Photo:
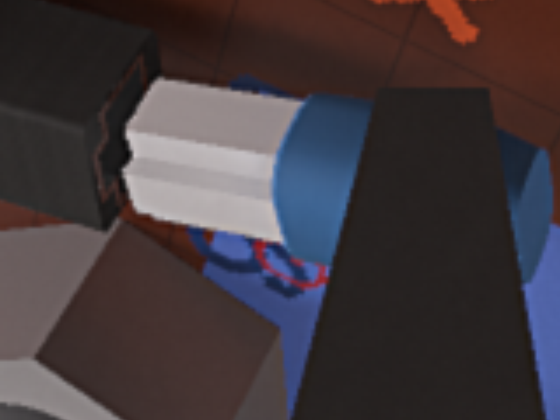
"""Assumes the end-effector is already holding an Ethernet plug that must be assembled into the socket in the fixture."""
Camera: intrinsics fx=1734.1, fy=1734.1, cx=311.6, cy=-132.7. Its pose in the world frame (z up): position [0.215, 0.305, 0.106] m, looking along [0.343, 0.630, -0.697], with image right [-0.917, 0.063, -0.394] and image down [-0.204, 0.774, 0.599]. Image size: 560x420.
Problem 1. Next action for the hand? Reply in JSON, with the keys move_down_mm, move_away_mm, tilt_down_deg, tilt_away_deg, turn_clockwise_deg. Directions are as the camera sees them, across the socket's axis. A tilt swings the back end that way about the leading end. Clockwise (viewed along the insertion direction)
{"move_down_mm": -0.9, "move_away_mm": 4.9, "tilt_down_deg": 5, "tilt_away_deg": 4, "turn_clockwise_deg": 0}
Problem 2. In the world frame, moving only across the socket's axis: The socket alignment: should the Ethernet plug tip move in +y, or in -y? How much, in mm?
+y, 3.4 mm
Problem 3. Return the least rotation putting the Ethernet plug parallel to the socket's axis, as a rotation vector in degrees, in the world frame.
[0, 2, -7]
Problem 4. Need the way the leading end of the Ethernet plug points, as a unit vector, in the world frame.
[0.99, 0.12, 0.03]
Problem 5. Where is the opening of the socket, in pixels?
[129, 131]
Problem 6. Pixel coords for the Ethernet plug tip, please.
[154, 148]
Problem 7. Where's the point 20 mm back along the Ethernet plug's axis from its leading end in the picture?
[355, 184]
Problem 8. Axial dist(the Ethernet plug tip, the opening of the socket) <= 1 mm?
No
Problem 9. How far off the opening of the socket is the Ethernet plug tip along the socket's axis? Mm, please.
5.0 mm
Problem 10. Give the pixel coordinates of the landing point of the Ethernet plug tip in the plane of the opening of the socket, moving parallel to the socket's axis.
[106, 134]
